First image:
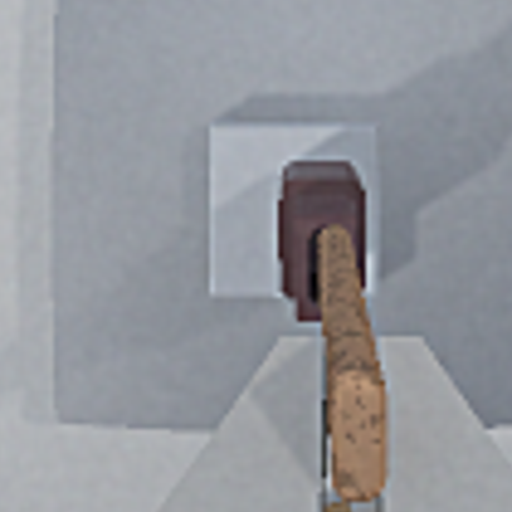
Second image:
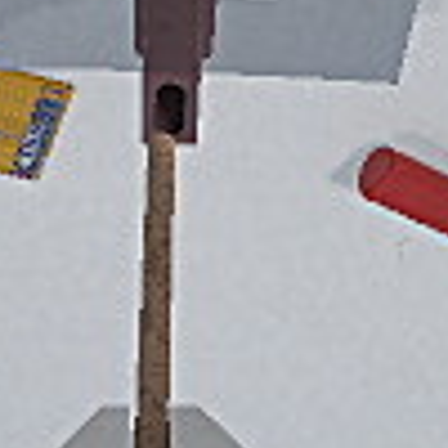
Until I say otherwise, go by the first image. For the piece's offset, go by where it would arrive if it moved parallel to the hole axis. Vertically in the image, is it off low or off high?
High
